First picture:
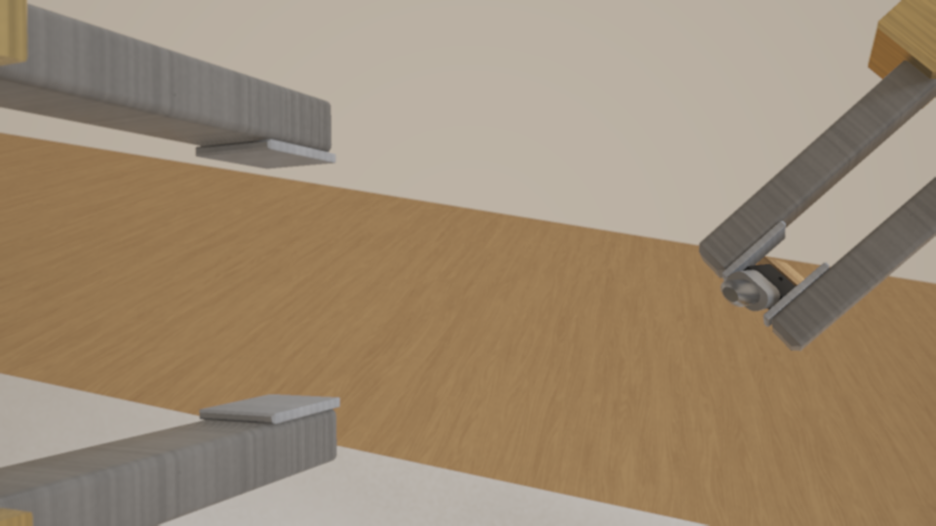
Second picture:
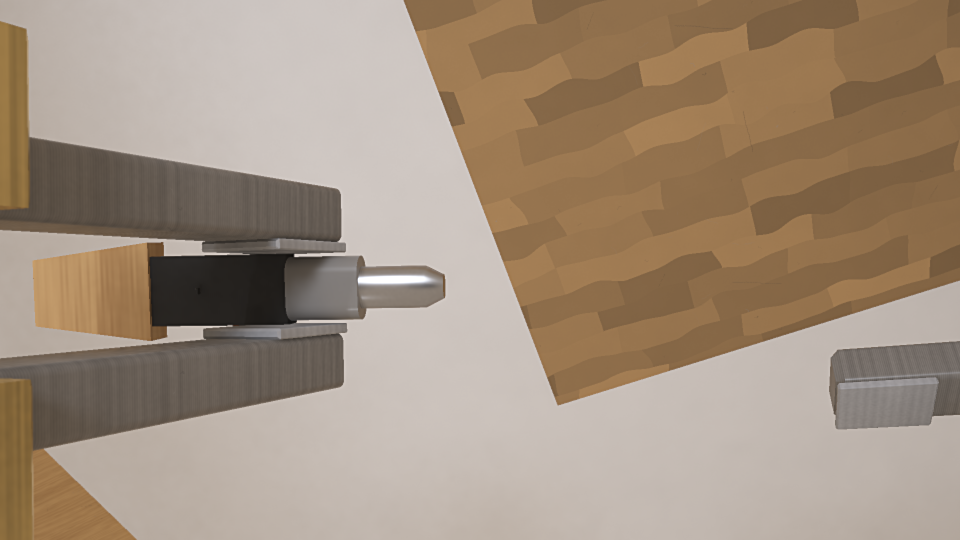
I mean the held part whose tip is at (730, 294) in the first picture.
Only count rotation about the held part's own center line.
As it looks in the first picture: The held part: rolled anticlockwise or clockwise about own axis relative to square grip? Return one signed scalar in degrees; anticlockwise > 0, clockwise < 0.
3.1
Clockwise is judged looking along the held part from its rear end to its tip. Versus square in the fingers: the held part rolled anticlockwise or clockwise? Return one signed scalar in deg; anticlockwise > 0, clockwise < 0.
-3.1
